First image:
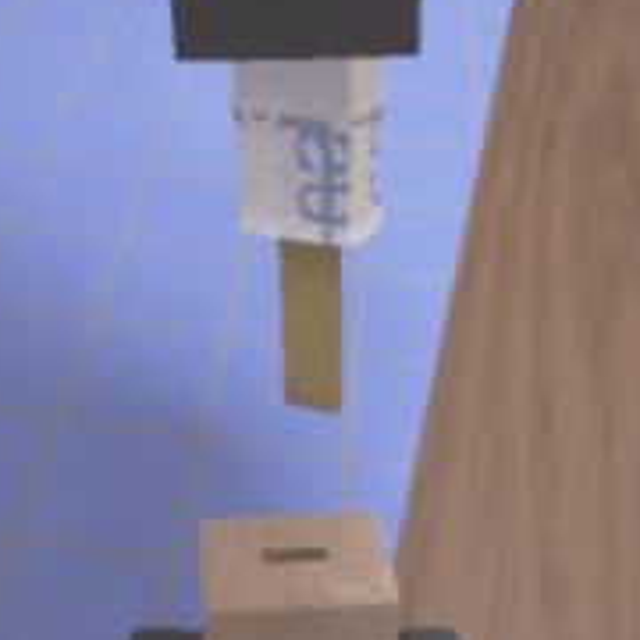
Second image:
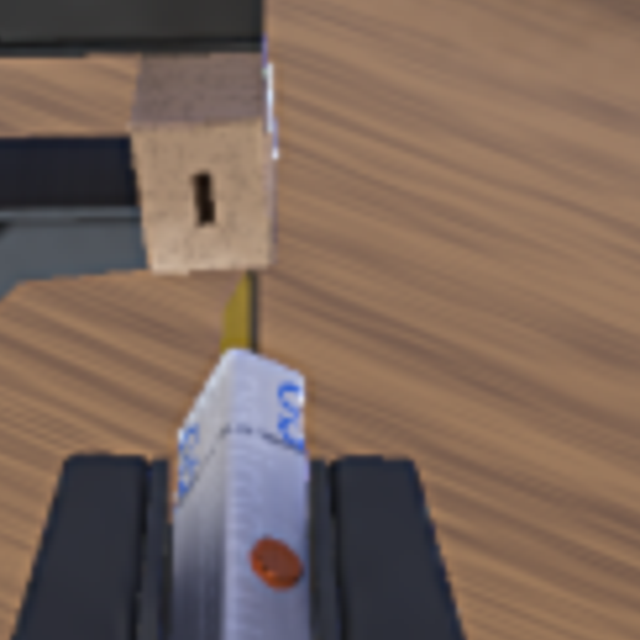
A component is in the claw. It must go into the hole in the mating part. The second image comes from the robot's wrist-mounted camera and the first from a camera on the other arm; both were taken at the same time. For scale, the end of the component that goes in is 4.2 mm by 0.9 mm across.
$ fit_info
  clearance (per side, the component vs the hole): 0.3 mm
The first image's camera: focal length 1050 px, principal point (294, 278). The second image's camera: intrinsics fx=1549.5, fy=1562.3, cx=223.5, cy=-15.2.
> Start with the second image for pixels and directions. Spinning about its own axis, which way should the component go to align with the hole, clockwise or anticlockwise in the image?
It should go anticlockwise.
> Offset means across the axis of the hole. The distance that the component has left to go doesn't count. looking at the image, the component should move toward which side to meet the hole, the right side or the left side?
the left side
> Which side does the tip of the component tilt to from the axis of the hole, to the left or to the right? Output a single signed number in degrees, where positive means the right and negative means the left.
-1
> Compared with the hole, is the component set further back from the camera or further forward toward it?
Further back
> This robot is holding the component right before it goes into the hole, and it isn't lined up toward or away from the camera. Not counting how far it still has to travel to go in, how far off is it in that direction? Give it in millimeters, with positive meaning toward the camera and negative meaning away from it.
-1.1 mm
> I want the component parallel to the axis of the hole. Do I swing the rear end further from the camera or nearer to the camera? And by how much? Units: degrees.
further, 2°
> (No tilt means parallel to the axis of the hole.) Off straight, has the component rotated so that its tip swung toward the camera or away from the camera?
Away from the camera
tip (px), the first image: (313, 406)
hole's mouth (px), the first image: (295, 555)
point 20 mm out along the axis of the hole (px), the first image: (297, 305)
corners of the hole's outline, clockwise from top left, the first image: (261, 550), (327, 546), (329, 560), (262, 563)
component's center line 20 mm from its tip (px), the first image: (307, 131)
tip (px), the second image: (240, 292)
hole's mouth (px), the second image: (203, 199)
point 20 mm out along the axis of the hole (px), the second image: (192, 359)
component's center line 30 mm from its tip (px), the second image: (239, 600)
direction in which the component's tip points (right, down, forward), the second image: [0.01, -0.38, 0.93]
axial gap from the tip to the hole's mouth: 10.6 mm
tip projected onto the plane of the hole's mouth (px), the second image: (242, 213)
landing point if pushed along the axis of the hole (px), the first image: (311, 528)
